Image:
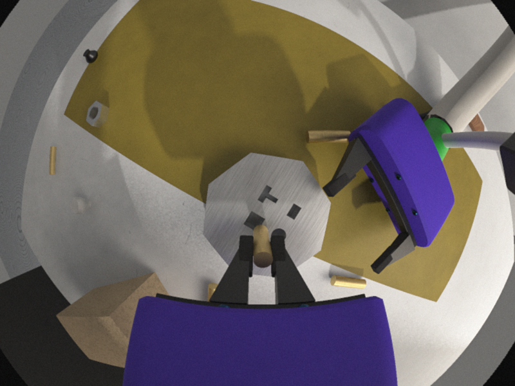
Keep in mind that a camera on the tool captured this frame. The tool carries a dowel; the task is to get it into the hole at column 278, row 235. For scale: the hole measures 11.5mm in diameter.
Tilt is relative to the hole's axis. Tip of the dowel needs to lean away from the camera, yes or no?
Yes

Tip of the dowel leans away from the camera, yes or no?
No

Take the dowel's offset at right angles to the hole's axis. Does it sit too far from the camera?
No.

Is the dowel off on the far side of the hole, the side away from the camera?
No

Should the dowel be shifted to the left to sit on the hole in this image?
No

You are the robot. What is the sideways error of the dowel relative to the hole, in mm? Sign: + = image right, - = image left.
-12 mm
